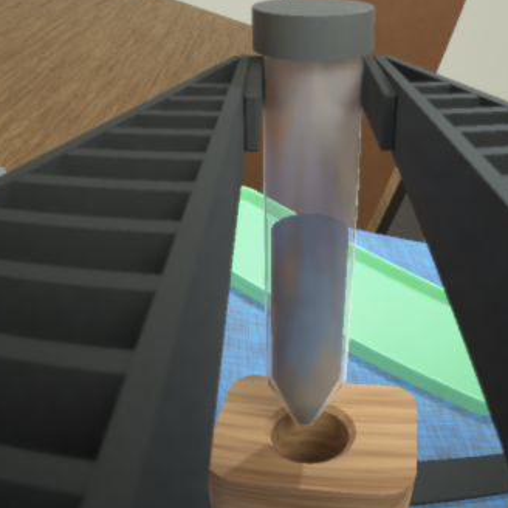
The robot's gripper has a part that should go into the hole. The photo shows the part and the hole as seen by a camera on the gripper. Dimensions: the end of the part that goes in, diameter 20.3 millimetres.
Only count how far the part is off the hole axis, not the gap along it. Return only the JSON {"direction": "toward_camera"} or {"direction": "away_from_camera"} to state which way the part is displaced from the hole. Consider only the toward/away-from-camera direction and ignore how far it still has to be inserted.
{"direction": "away_from_camera"}
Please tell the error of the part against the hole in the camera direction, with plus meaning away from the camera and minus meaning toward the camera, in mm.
+3.0 mm
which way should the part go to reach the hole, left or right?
right
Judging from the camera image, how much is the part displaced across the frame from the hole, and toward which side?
1.6 mm toward the left
